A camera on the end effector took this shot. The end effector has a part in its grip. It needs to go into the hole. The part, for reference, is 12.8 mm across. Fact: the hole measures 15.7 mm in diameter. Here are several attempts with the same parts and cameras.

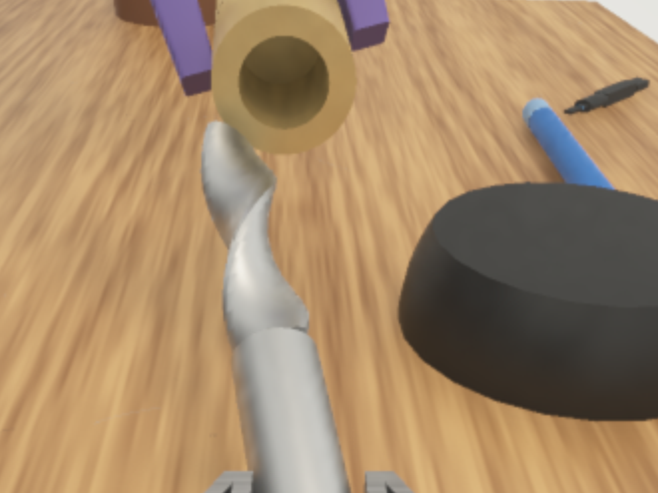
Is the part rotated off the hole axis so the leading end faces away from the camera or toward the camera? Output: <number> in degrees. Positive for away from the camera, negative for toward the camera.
-13
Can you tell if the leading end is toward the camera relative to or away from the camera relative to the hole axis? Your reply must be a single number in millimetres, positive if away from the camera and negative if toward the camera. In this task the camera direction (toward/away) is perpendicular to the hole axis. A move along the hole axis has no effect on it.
10.0
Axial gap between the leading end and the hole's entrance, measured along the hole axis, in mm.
2.0 mm

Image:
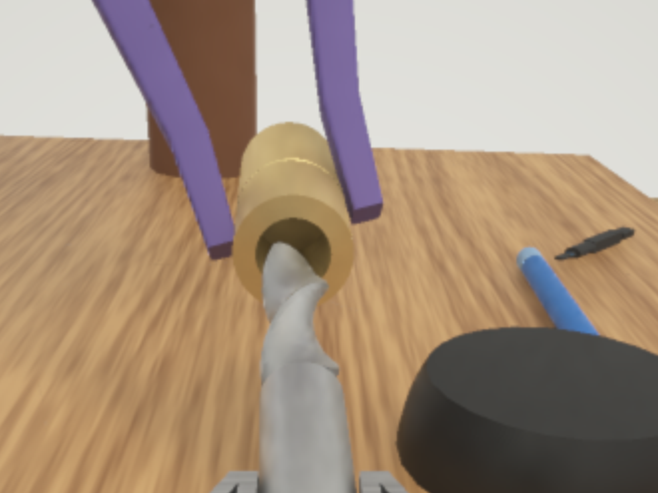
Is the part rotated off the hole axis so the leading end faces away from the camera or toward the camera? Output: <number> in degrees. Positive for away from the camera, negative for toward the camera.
0
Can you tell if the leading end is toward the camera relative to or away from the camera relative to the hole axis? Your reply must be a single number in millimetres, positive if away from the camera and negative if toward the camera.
0.0
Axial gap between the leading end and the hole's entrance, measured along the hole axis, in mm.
6.8 mm

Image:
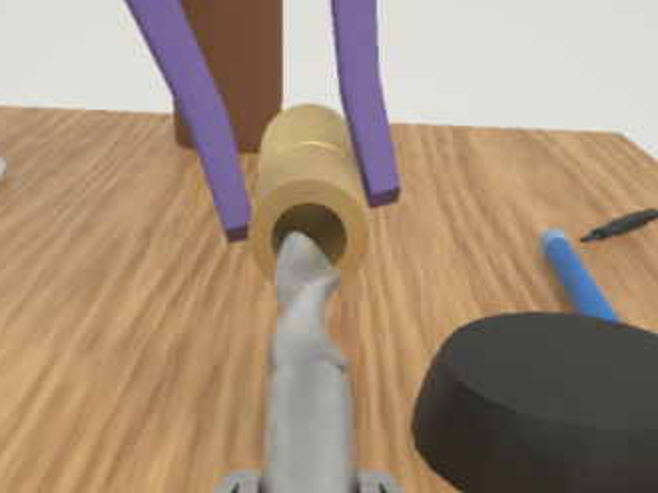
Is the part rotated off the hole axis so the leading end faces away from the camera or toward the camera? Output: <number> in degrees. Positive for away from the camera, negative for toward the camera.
0
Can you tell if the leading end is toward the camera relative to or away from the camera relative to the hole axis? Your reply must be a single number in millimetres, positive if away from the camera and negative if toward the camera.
0.0
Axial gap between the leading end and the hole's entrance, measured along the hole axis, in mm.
9.0 mm

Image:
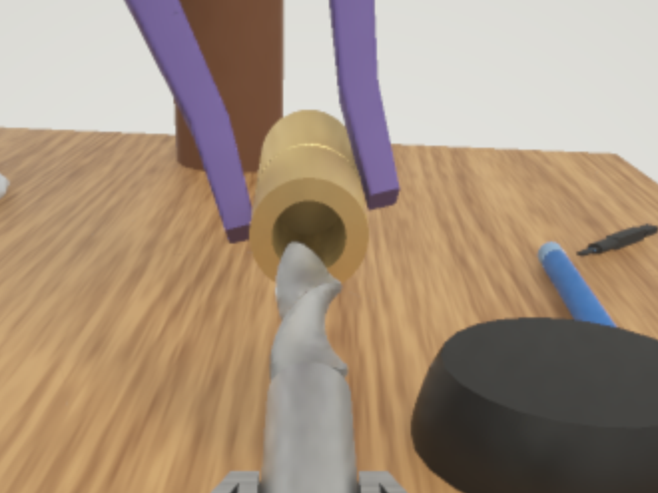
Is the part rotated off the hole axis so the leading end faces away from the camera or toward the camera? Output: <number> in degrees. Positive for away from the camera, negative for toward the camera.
0
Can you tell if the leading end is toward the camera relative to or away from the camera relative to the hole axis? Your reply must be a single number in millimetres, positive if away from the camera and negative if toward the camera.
1.7
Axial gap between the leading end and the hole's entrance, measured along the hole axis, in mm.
12.0 mm
